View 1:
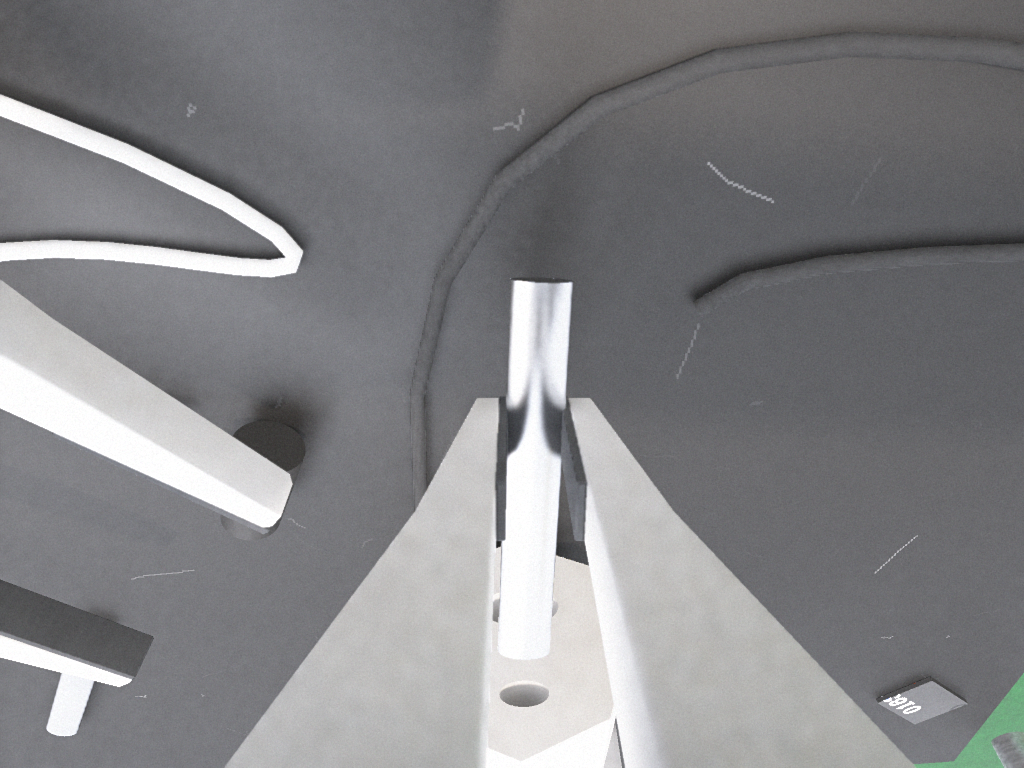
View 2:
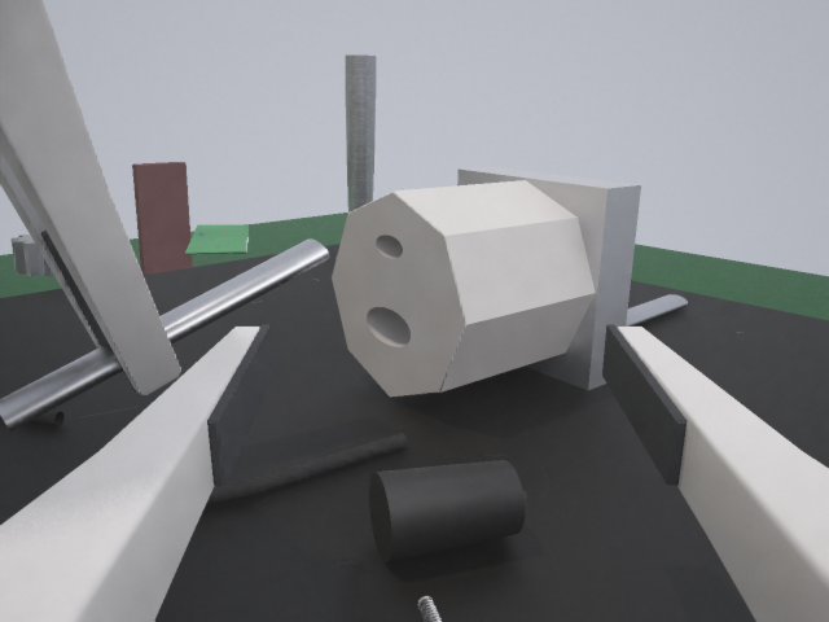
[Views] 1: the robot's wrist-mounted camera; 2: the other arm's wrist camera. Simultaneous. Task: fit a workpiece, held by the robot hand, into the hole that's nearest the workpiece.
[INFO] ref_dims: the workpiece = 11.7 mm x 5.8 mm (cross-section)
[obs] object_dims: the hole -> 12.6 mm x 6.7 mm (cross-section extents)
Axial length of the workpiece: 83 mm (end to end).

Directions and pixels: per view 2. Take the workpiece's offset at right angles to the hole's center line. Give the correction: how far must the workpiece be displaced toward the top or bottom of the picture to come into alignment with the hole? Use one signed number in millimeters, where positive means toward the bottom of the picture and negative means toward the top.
+2.0 mm

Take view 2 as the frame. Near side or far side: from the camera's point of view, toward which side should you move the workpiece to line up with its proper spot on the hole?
Far side

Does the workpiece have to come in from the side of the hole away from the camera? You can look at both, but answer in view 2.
No

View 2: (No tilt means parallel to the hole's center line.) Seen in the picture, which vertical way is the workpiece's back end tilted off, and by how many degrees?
Down, 19°

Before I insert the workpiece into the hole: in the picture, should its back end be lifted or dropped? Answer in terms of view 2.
Lifted

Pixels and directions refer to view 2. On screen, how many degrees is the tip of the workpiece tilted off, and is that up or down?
19°, up

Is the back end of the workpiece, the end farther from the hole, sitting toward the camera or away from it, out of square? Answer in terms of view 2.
Away from it
